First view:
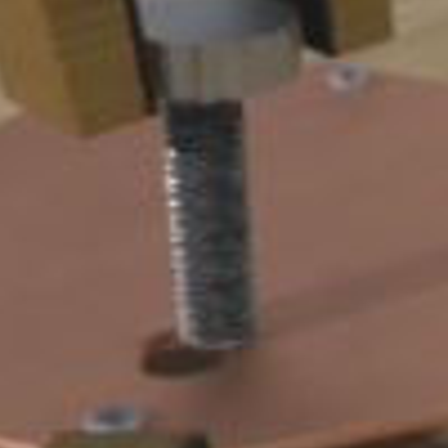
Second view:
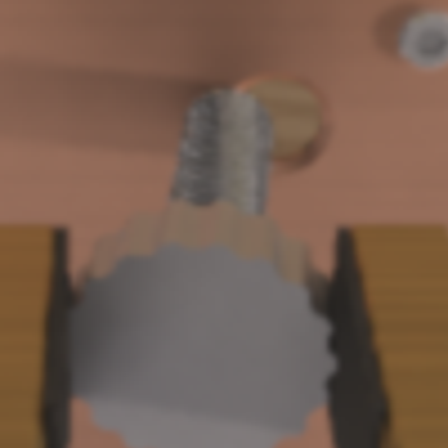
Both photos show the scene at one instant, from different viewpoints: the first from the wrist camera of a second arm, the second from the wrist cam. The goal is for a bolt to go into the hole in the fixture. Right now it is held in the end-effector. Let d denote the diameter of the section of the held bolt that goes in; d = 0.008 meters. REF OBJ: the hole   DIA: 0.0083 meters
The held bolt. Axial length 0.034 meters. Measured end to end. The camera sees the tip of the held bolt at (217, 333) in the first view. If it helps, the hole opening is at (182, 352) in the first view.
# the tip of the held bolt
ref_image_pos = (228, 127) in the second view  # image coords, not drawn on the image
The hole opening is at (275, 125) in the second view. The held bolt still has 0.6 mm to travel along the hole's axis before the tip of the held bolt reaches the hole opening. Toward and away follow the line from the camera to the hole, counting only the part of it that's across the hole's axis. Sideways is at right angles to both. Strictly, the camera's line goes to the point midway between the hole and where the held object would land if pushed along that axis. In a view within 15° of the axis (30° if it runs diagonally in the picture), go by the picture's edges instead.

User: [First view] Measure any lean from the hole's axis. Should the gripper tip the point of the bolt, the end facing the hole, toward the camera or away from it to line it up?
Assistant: Away from it
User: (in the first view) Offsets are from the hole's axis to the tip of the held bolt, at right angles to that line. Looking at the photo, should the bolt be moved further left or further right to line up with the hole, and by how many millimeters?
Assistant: Further left, 4 mm
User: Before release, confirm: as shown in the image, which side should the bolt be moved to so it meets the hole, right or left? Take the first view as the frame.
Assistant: Left
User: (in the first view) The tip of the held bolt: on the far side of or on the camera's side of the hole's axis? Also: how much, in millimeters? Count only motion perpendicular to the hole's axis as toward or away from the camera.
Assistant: 2 mm to the far side
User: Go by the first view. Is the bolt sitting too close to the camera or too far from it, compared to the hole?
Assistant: Too far
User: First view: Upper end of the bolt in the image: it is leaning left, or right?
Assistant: right
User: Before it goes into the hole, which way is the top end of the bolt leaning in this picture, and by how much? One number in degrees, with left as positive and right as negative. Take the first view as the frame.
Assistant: -6°
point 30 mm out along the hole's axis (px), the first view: (127, 75)
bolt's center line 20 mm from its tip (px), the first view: (205, 149)
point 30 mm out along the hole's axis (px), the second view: (305, 327)
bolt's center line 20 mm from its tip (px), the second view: (211, 252)
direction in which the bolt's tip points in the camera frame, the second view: [0.11, -0.55, 0.83]
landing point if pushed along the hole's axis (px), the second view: (227, 124)
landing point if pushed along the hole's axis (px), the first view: (218, 338)
